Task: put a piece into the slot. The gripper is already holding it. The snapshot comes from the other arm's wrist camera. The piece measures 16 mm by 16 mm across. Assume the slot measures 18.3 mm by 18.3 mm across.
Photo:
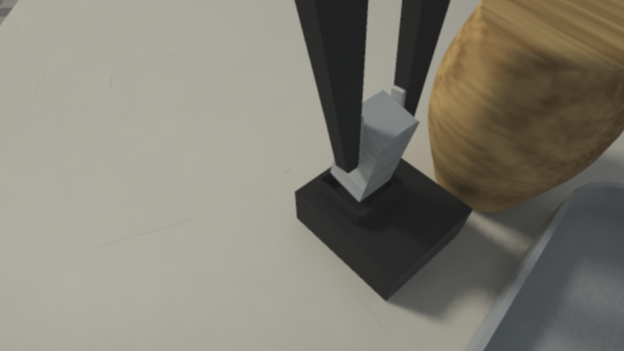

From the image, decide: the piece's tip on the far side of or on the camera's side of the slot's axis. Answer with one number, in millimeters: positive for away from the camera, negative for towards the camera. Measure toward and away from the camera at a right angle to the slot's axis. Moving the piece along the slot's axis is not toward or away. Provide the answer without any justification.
-0.7
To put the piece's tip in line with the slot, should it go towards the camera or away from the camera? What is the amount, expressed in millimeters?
away, 0.7 mm
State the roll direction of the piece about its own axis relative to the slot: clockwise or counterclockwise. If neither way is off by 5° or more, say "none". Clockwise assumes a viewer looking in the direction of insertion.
none
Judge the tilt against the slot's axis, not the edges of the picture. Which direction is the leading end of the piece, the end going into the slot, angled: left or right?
left
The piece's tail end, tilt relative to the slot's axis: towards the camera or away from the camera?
towards
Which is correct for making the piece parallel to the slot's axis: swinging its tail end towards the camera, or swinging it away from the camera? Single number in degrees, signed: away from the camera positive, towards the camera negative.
7
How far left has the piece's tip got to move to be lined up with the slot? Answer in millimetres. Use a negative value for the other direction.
-0.5
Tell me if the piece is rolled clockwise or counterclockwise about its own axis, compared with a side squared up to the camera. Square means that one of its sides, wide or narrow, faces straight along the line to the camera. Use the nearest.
clockwise
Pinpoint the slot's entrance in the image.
[360, 180]
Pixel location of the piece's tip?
[359, 176]
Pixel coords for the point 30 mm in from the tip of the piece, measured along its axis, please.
[380, 122]
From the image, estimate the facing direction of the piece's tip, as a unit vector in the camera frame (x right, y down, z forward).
[-0.10, 0.39, 0.92]
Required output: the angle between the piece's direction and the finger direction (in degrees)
16°
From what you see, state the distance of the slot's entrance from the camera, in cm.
14.5 cm
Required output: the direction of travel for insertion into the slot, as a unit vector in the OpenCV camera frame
[0.01, 0.52, 0.85]
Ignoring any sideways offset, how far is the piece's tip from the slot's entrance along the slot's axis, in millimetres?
3.0 mm
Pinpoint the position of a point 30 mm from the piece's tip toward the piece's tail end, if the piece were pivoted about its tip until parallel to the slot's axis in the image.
[369, 111]
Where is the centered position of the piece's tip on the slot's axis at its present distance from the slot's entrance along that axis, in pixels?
[361, 175]
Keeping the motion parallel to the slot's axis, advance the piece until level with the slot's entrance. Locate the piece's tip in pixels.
[359, 182]
